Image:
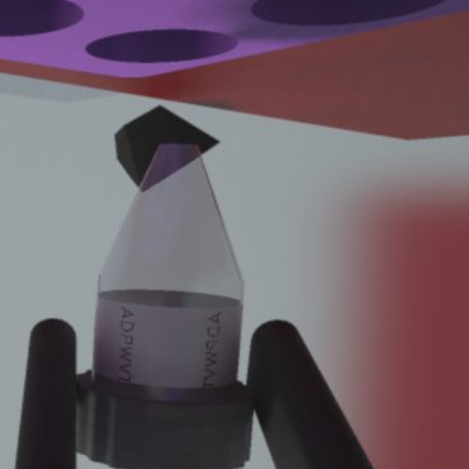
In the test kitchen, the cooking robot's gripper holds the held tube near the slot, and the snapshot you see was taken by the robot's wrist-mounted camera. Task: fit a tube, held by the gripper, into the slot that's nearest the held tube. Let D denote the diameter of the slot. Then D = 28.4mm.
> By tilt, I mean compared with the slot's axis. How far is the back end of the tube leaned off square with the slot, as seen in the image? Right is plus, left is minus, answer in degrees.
-3°

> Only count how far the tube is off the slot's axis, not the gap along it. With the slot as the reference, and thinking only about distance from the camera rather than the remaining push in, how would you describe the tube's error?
Closer to the camera than the target

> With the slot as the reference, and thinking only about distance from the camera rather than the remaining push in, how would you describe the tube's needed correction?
Further from the camera

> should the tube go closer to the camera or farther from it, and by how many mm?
farther from the camera, 2 mm

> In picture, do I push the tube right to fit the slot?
No

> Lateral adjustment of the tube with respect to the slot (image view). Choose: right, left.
Left

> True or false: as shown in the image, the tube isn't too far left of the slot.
True

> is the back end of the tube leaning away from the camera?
yes
